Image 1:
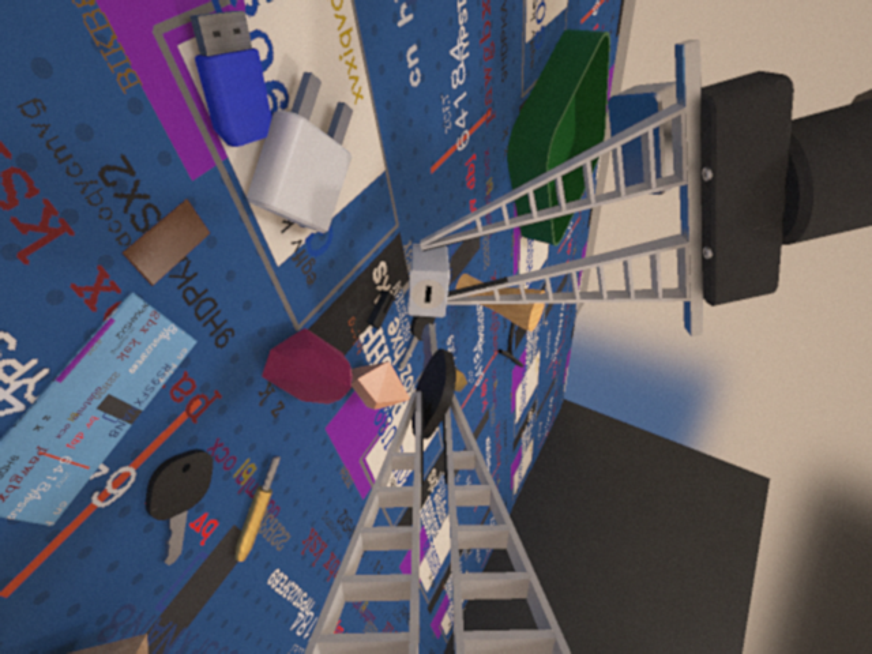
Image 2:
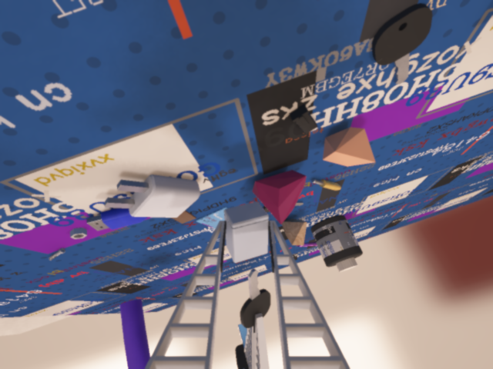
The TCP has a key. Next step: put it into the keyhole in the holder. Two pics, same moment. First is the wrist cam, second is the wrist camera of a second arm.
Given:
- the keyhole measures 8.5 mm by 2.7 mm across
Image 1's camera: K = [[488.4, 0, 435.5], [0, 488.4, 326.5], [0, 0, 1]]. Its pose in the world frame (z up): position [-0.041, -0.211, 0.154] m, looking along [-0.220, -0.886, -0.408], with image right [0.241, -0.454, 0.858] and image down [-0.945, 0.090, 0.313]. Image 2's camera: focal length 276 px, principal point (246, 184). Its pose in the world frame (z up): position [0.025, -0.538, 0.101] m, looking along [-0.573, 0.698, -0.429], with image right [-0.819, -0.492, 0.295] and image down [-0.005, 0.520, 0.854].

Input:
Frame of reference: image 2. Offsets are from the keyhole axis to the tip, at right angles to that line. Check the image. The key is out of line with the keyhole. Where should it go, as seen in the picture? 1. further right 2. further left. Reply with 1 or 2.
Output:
2
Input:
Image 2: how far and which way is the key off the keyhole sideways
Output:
4 mm right
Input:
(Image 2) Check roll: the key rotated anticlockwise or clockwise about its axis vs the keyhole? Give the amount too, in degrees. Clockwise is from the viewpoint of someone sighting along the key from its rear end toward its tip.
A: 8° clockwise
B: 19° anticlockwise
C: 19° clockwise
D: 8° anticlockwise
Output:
C
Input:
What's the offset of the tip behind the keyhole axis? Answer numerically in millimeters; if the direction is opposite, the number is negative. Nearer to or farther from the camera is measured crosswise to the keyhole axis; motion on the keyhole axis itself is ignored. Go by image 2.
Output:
2
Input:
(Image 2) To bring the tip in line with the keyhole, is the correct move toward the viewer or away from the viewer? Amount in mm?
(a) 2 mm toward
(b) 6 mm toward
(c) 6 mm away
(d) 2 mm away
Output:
a
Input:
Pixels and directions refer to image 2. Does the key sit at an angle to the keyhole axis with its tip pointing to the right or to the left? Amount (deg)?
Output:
left, 2°
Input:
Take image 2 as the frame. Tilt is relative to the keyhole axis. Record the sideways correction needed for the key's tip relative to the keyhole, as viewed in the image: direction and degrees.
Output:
Right, 2°
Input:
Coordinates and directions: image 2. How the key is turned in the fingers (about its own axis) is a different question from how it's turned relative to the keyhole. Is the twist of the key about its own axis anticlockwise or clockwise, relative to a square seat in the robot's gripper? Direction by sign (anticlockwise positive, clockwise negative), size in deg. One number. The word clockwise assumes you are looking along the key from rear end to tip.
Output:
-25
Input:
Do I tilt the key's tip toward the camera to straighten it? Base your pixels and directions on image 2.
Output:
Yes.
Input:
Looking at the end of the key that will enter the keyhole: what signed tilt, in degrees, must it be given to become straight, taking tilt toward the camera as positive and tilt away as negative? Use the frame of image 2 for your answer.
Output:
2°
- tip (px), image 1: (427, 328)
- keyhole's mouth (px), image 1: (428, 294)
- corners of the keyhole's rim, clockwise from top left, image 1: (425, 285), (432, 285), (430, 303), (424, 302)
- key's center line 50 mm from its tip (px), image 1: (434, 417)
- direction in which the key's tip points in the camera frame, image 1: [-0.06, -0.55, 0.83]
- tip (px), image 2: (253, 270)
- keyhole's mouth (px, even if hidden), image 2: (246, 249)
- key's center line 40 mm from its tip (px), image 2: (256, 309)
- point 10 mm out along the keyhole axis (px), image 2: (247, 261)
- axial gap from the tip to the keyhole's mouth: 20 mm
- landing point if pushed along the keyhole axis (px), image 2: (253, 247)
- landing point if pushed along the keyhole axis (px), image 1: (427, 303)
